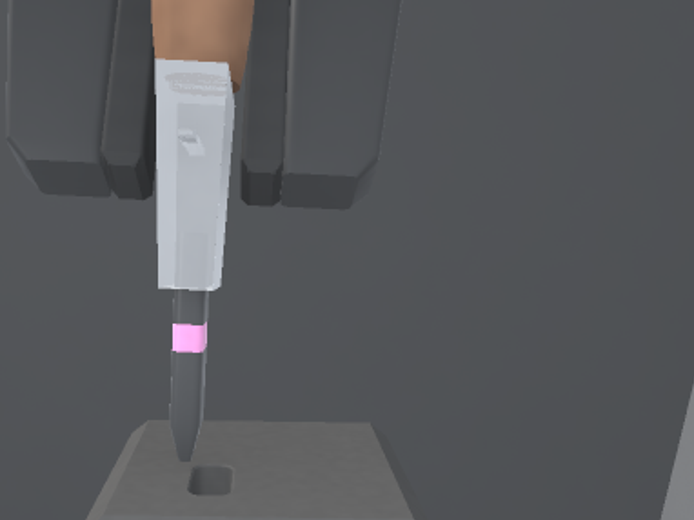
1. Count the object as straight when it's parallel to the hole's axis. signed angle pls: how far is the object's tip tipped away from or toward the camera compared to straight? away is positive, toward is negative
-6°
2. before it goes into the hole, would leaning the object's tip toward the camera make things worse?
yes
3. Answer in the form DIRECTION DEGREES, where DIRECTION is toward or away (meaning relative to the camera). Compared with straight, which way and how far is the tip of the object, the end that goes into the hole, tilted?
toward 6
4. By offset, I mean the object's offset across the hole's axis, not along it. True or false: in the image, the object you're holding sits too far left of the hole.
True
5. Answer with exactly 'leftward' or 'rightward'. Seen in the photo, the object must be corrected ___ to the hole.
rightward
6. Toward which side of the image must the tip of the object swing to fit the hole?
Right
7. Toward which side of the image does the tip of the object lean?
Left
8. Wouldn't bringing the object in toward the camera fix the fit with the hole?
Yes
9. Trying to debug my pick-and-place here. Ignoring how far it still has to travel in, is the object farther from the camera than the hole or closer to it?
Farther
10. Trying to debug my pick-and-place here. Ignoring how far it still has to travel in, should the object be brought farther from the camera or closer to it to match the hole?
Closer
